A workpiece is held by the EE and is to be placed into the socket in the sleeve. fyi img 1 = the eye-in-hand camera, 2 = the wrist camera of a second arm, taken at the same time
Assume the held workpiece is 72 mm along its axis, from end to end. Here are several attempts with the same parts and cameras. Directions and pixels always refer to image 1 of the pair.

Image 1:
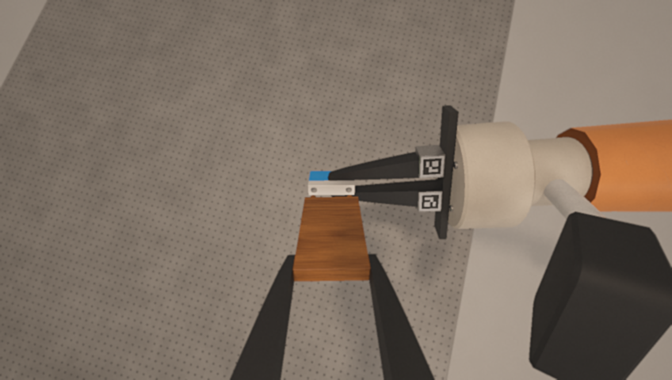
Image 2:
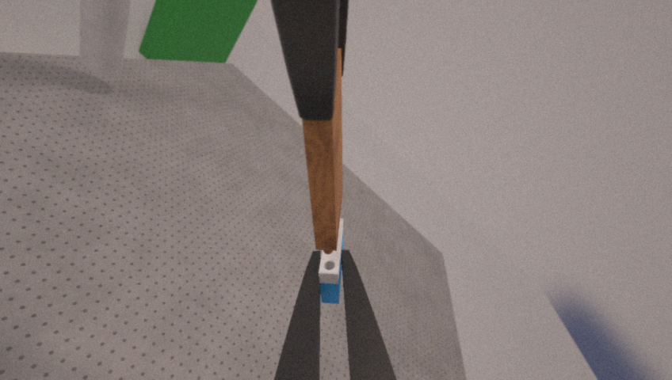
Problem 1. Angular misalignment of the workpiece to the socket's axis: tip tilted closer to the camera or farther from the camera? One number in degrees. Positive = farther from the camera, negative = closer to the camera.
0

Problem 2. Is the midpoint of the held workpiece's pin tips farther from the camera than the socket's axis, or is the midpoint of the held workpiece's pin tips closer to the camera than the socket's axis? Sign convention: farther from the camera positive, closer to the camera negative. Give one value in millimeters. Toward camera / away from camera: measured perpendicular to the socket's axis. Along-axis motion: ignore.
0.0

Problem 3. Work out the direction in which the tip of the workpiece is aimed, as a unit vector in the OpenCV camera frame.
[-0.03, -0.48, 0.88]

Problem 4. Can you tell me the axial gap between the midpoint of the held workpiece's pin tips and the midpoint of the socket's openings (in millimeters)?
9.2

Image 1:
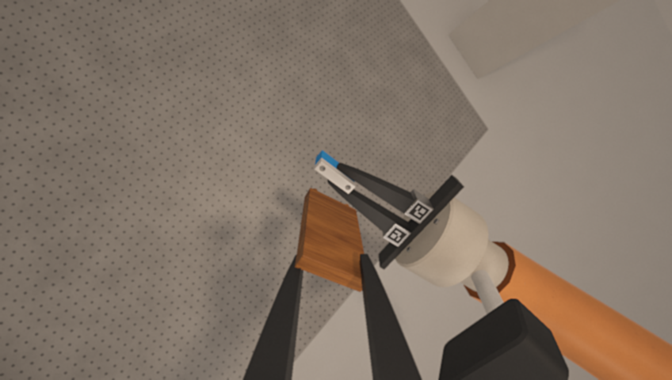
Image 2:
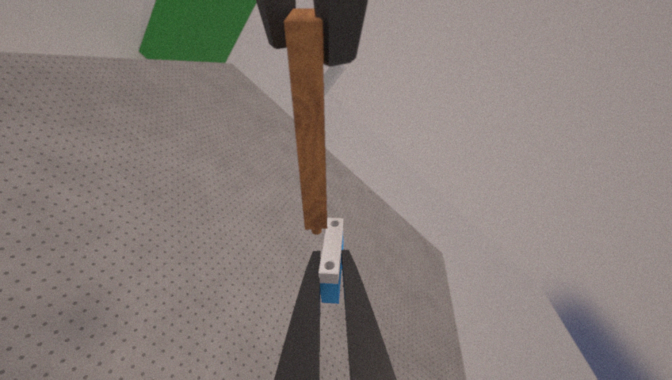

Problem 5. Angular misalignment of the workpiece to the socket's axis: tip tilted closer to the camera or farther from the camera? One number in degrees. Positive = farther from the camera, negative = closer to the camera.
1

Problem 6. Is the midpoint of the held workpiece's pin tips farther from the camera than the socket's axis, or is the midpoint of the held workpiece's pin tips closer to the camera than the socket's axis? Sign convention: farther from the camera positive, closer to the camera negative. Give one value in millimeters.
5.0

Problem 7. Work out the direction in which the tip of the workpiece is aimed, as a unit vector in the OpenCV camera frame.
[-0.05, -0.46, 0.88]

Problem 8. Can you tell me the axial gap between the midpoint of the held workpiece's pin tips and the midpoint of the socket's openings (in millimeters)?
21.0

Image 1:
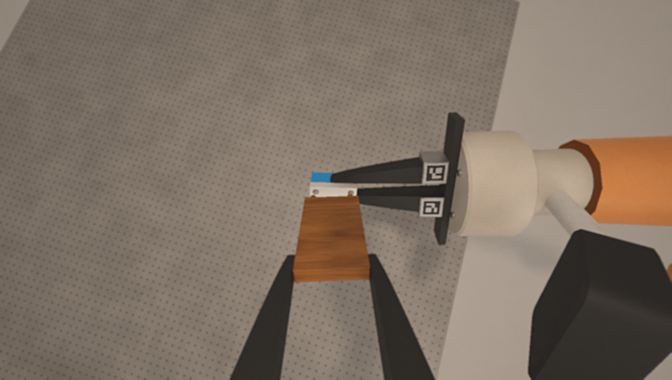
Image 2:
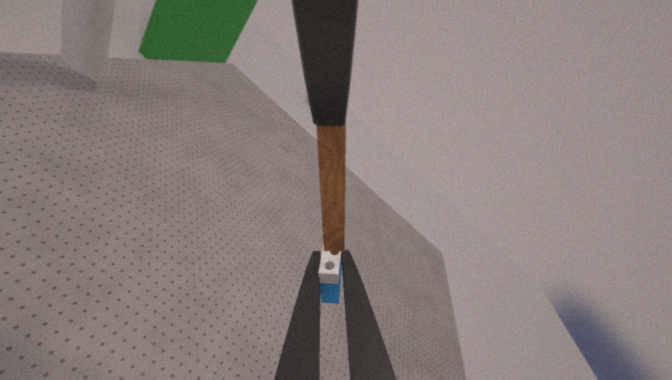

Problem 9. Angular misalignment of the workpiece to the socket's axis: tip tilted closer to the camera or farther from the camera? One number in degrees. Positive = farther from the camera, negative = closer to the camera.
1

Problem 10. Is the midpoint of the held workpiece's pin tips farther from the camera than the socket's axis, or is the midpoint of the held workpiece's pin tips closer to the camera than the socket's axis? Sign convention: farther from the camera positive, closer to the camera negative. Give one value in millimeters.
-1.6

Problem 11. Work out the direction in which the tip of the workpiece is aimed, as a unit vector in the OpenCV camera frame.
[-0.03, -0.49, 0.87]

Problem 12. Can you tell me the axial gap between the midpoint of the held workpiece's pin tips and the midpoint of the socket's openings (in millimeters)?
7.1
